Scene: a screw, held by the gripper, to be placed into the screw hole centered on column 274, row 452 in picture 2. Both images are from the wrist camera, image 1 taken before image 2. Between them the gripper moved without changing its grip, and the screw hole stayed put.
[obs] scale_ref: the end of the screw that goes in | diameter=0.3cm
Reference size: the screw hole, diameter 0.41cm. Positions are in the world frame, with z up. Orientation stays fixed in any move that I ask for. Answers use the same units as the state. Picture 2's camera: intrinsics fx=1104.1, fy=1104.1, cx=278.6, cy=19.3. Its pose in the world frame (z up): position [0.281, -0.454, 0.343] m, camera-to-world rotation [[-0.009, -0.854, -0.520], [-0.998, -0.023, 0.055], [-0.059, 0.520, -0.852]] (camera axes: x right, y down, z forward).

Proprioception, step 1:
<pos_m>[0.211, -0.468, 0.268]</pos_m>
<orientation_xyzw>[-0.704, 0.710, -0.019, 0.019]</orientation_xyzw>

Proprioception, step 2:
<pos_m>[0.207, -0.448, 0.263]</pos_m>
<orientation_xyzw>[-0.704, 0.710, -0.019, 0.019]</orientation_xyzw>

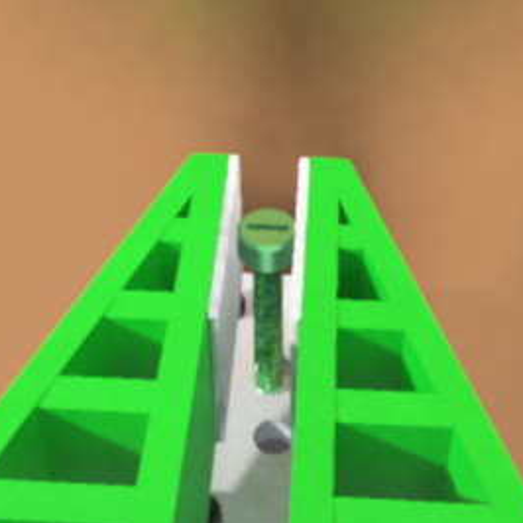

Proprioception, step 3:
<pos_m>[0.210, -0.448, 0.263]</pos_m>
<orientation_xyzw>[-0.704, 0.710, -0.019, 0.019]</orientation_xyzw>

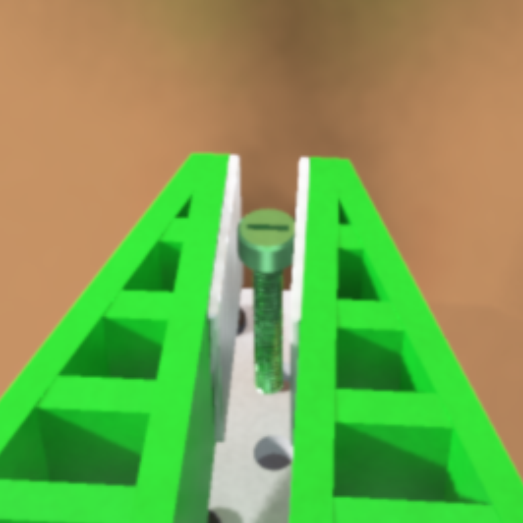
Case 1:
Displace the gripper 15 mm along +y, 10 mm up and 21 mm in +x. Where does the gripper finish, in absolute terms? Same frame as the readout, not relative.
[0.231, -0.433, 0.273]
